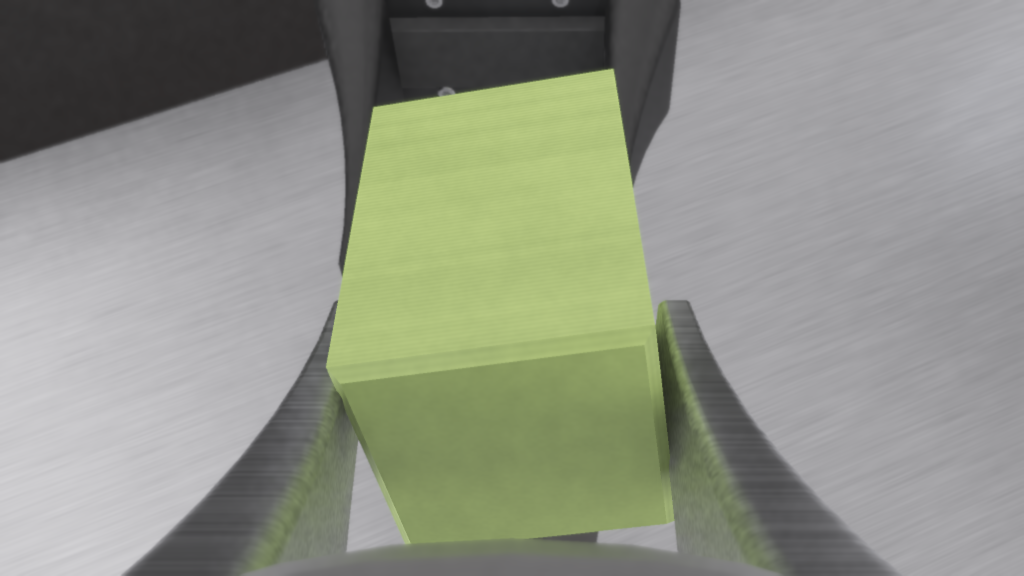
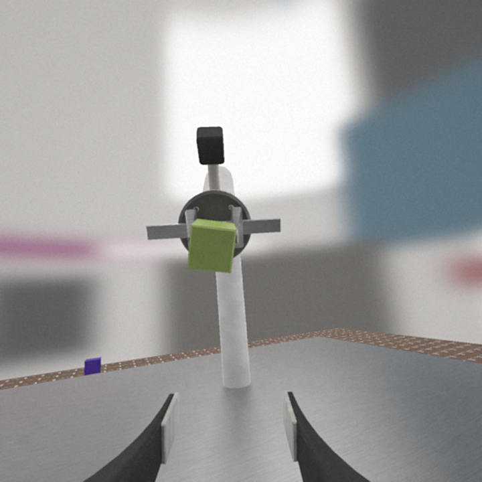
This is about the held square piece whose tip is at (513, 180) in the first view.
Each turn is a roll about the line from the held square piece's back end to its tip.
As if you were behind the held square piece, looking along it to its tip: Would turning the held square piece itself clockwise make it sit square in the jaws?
yes

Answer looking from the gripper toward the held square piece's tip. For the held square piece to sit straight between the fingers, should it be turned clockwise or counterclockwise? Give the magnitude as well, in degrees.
clockwise, 10.1°

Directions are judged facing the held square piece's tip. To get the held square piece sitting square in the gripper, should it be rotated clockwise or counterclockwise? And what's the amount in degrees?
counterclockwise, 10.1°
